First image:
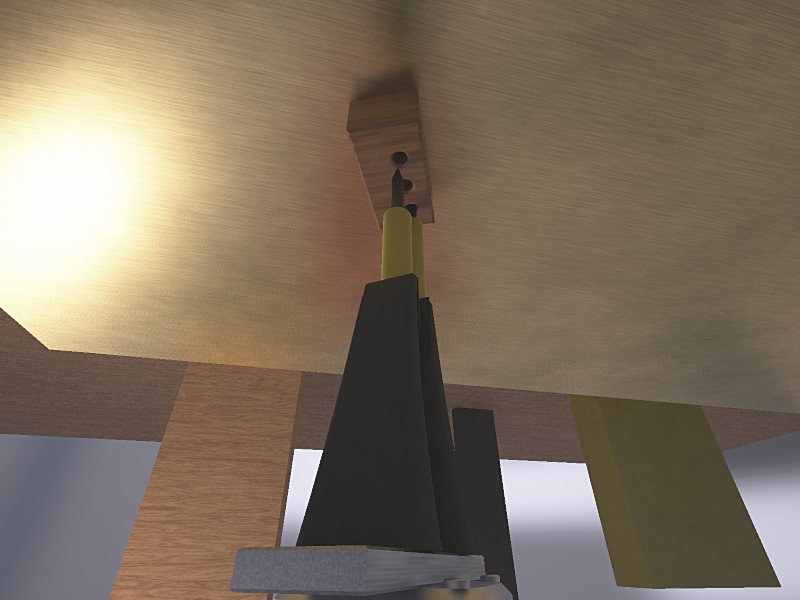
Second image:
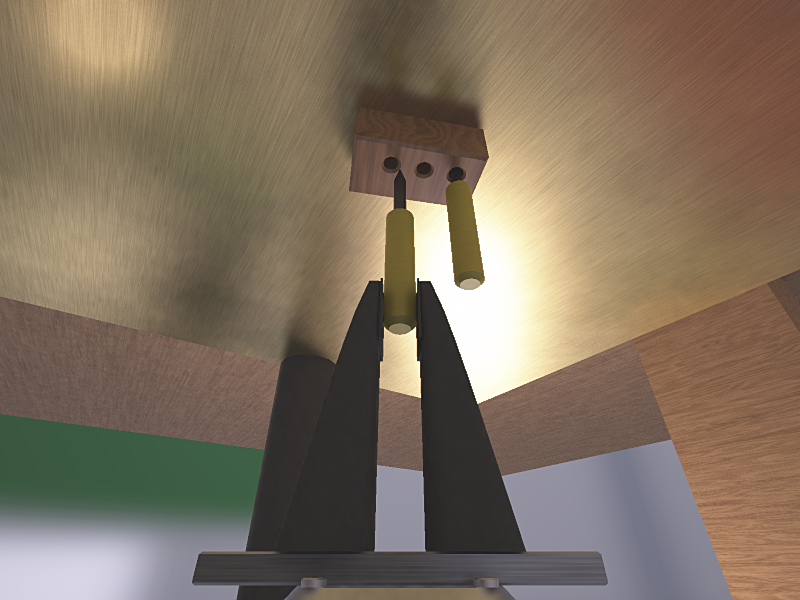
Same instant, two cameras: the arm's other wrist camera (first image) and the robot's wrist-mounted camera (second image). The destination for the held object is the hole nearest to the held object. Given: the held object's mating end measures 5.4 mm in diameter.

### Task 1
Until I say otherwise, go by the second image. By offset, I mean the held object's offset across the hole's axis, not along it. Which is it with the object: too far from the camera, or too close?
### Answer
Too far from the camera, 2.7 mm.
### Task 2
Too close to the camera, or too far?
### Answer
Too far.
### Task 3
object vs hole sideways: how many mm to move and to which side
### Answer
4.1 mm, left
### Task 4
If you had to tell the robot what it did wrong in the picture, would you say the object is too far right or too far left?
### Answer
I'd say it's too far right.
